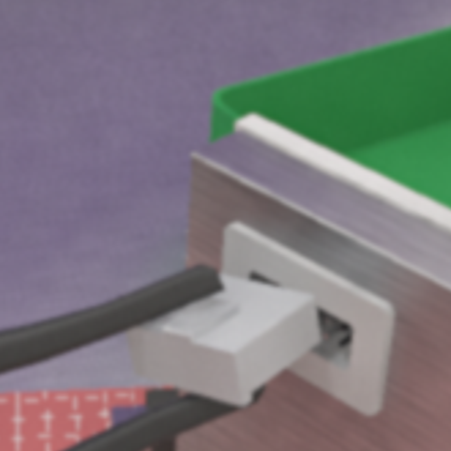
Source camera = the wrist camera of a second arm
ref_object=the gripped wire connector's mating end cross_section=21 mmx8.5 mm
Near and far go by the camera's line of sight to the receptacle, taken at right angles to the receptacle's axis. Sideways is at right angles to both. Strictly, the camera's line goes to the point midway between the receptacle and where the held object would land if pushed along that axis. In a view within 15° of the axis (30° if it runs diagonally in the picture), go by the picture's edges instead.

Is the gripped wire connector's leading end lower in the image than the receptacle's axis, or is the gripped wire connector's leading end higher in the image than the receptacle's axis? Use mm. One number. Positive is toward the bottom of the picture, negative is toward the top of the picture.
-4.4

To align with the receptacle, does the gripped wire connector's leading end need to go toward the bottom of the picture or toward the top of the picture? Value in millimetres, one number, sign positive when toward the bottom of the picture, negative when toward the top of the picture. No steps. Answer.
+4.4

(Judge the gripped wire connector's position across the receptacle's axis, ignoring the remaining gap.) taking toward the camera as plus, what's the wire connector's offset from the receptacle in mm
-4.0 mm

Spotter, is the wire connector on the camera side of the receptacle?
No

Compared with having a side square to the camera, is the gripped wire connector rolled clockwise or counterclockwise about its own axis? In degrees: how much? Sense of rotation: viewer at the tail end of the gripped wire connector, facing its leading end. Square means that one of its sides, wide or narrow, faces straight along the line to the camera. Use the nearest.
35° clockwise

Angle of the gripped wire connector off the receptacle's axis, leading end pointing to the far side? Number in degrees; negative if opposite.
+1

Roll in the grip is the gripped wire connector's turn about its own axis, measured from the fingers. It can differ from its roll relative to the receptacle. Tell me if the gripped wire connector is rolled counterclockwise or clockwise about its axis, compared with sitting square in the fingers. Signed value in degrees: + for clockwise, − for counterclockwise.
+21

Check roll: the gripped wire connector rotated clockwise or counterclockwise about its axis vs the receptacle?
Counterclockwise

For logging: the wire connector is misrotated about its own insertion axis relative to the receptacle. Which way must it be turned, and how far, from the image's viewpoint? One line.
clockwise 15 degrees
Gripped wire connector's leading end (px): (267, 306)
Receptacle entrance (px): (298, 320)
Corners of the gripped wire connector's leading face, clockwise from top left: (214, 271), (315, 294), (322, 342), (222, 317)
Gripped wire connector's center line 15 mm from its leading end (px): (205, 348)
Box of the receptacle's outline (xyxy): [246, 268, 354, 373]
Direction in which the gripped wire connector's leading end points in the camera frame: [0.59, -0.38, 0.71]
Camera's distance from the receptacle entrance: 23.7 cm
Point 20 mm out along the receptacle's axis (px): (211, 374)

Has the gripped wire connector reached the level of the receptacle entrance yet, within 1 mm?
Yes
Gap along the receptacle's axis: 0.6 mm
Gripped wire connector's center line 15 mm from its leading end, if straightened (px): (202, 345)
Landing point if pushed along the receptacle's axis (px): (270, 305)
